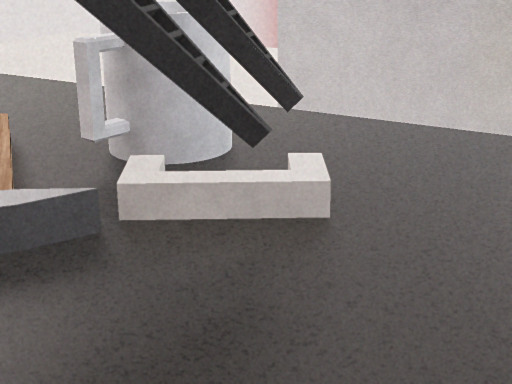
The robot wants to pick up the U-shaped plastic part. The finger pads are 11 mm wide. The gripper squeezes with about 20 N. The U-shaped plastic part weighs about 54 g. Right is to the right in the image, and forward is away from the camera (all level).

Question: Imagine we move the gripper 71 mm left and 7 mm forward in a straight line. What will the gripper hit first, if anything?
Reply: Nothing
